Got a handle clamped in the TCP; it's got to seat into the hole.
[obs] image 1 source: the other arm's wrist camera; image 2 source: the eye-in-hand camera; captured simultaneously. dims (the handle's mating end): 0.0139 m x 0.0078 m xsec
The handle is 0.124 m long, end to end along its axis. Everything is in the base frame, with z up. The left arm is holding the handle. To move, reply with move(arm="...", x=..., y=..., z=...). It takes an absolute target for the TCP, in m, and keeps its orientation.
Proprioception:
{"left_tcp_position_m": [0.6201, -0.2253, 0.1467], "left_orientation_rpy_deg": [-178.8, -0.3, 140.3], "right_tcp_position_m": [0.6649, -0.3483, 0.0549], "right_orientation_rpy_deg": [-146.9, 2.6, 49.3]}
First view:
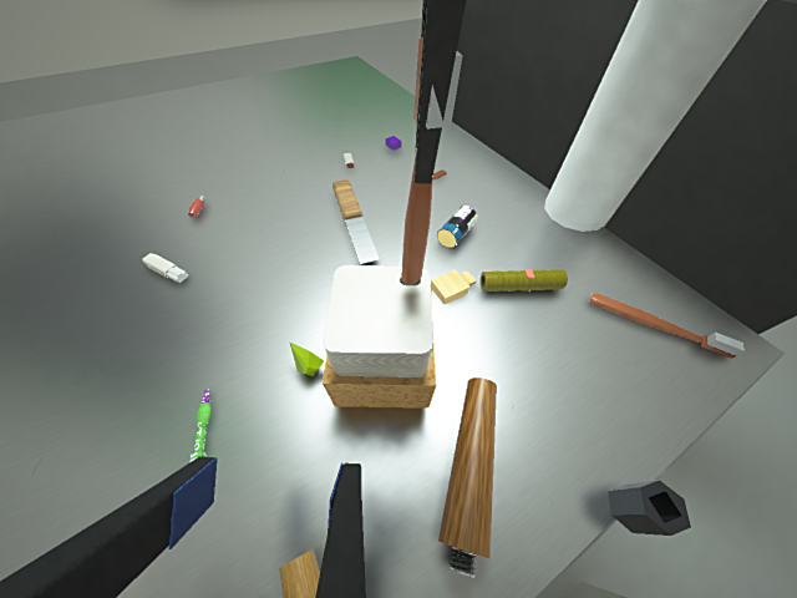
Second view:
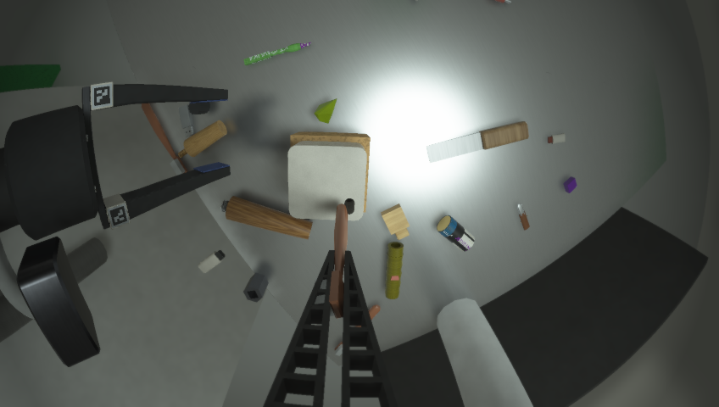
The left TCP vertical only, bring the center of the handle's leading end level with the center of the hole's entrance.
move(arm="left", x=0.6201, y=-0.2253, z=0.1389)

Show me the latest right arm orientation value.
[-146.9, 2.6, 49.3]

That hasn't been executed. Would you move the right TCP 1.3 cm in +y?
move(arm="right", x=0.6649, y=-0.3353, z=0.0549)
